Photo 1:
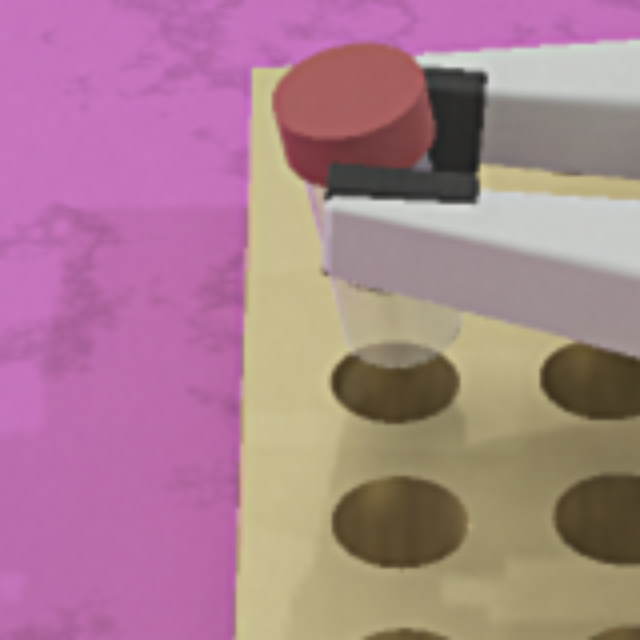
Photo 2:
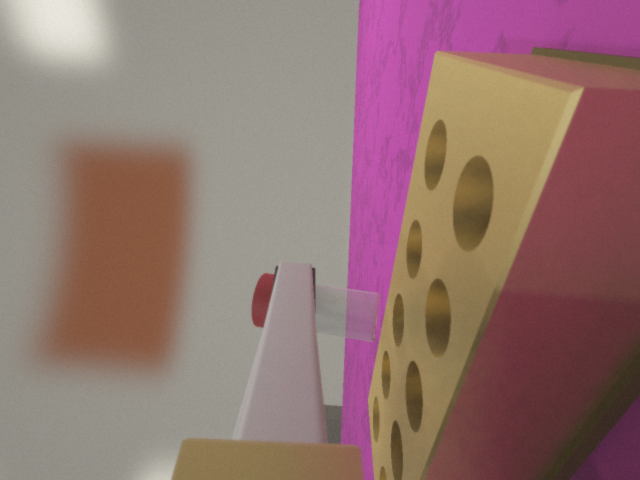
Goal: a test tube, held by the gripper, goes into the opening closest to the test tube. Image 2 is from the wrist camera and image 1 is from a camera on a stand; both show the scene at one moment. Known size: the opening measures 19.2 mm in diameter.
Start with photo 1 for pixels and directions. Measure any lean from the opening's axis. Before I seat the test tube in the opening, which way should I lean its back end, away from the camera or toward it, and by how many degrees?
Away from the camera, by 4 degrees.
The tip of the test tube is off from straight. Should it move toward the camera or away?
toward
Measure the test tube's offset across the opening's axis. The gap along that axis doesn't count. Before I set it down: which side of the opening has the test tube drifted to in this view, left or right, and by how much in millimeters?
Right, 1.4 millimeters
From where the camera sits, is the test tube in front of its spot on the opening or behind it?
behind
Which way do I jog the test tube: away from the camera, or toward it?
toward
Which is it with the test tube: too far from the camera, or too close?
Too far from the camera, 1.8 mm.
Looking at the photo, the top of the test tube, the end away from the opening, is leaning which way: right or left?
left
